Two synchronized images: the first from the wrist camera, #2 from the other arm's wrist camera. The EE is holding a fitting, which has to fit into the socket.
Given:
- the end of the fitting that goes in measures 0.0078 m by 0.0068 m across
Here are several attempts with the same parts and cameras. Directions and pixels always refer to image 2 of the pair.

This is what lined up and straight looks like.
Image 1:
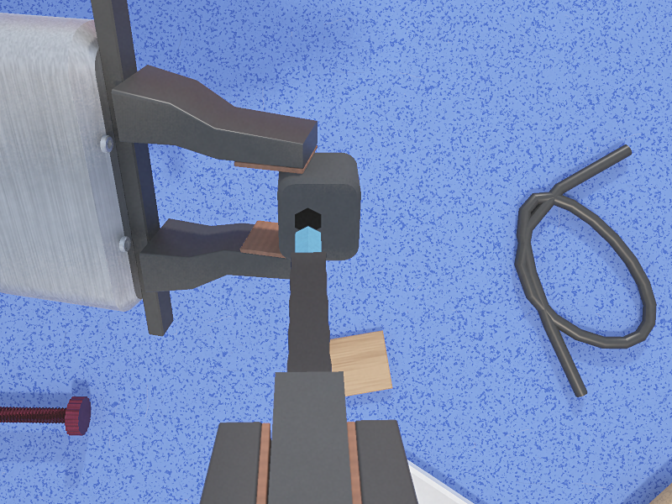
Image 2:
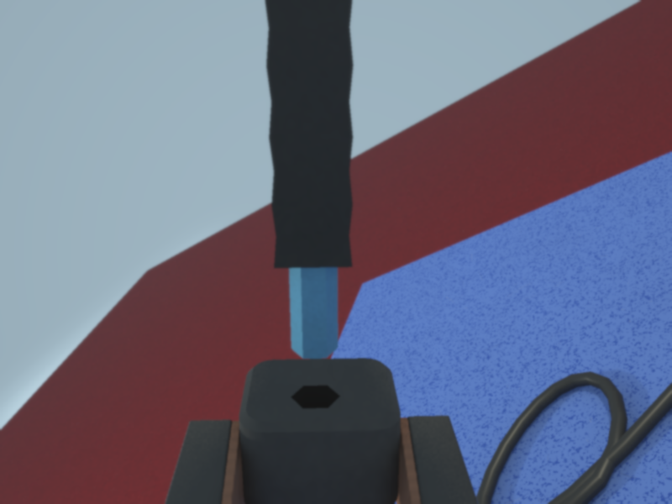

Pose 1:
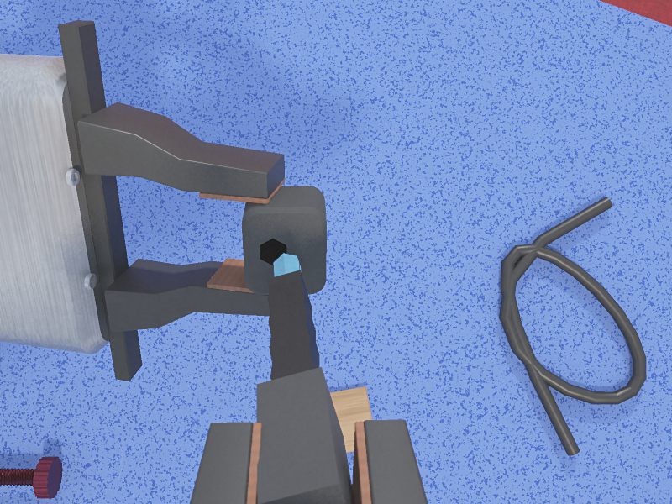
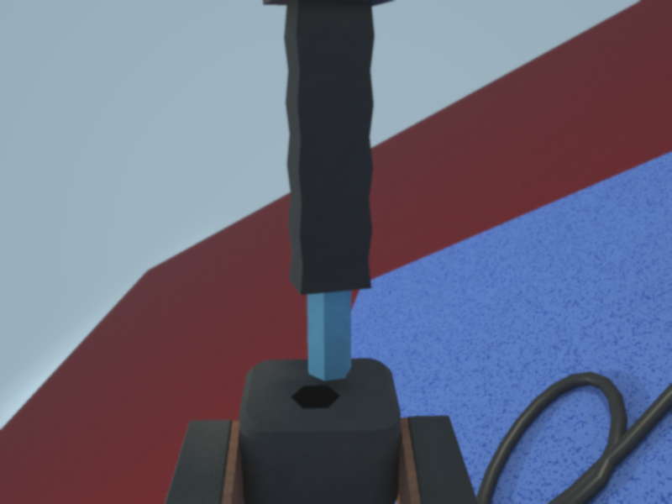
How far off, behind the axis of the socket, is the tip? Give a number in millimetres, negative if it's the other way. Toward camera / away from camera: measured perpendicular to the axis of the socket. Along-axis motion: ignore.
3.9

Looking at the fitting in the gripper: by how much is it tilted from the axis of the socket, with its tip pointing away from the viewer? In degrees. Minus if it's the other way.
-4

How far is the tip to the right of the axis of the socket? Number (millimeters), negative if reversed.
2.6

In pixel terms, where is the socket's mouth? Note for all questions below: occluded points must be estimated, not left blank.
(315, 396)

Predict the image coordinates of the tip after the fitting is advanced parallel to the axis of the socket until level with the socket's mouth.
(330, 384)

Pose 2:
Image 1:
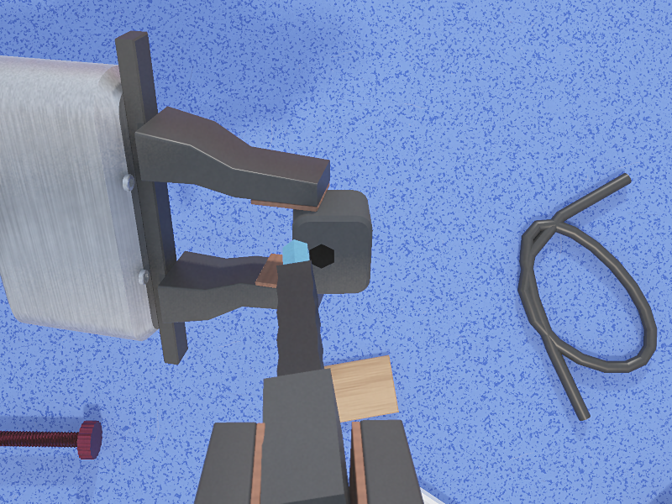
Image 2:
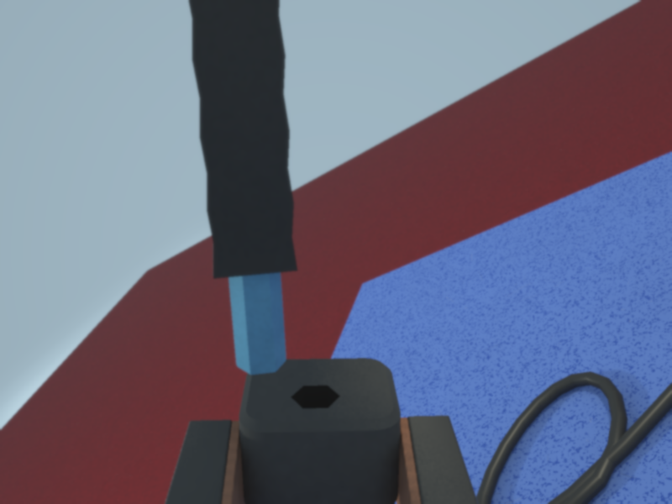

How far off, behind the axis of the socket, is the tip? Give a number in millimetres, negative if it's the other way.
-6.8

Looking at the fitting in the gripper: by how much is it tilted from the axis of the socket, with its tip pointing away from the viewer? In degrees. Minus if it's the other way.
-2

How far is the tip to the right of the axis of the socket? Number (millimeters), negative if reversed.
-8.7

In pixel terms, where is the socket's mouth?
(315, 396)

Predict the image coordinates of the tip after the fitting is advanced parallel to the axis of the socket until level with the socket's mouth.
(264, 421)
